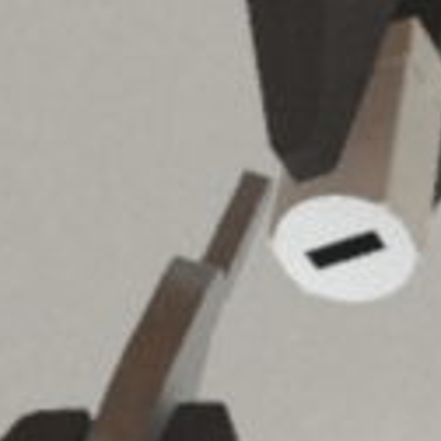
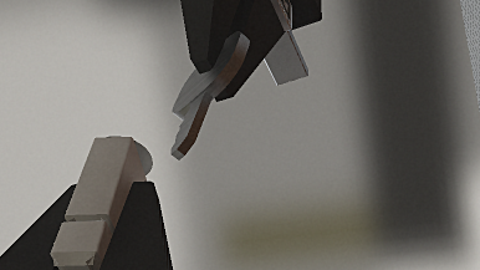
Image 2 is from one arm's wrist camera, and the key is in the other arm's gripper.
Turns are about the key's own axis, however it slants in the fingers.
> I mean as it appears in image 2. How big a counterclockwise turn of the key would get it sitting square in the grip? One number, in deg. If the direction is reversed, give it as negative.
-24
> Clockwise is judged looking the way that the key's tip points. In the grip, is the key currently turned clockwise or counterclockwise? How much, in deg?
clockwise, 24°
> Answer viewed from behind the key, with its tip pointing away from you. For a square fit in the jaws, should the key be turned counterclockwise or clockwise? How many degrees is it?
counterclockwise, 24°
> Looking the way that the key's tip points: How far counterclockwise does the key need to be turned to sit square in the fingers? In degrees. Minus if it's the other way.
24
